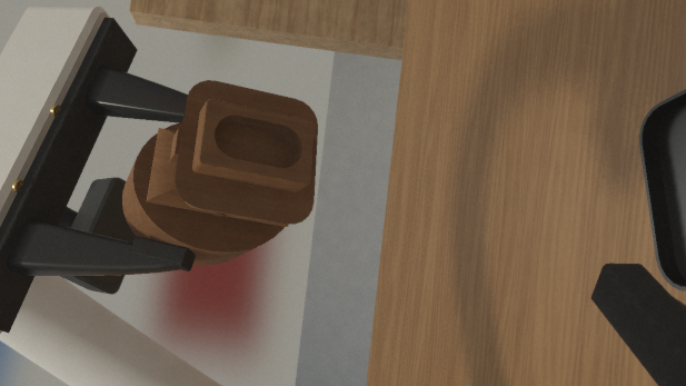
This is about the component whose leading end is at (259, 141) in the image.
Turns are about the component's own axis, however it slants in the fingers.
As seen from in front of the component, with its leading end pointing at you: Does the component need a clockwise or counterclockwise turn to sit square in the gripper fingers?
Clockwise
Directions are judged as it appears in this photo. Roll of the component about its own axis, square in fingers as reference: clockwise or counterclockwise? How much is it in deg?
Counterclockwise, 12 degrees
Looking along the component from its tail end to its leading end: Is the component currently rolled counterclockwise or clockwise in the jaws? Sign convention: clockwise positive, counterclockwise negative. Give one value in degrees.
12
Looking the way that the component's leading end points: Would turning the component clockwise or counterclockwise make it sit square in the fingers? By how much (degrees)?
Counterclockwise, 12 degrees
